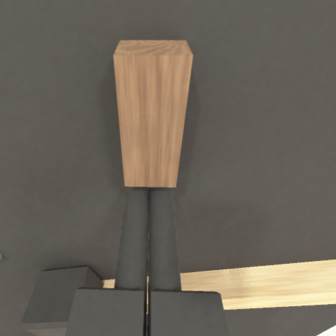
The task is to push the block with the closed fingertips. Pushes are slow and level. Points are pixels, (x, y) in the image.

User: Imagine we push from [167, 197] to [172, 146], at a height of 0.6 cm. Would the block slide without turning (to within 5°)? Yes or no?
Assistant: No
